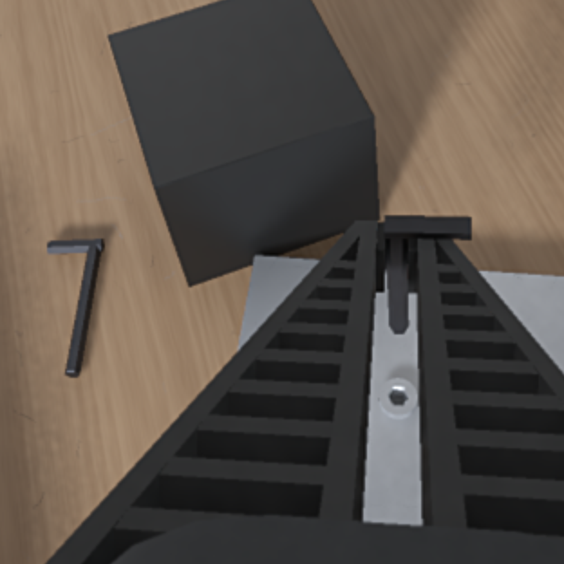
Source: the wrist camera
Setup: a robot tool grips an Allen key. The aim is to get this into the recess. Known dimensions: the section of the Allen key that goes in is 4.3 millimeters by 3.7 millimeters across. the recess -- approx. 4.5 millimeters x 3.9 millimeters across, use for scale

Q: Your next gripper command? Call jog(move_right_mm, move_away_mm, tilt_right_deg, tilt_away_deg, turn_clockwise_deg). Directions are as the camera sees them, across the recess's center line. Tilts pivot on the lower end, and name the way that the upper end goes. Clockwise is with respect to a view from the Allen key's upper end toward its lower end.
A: jog(-0.7, -2.2, 0, 0, 3)
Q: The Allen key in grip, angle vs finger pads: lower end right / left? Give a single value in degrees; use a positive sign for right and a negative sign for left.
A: 1
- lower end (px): (399, 326)
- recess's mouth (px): (398, 396)
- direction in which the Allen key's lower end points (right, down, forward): [0.10, 0.66, 0.74]
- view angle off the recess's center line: 23°
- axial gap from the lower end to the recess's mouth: 31 mm
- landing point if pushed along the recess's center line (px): (400, 387)
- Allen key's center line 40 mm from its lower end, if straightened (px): (395, 223)
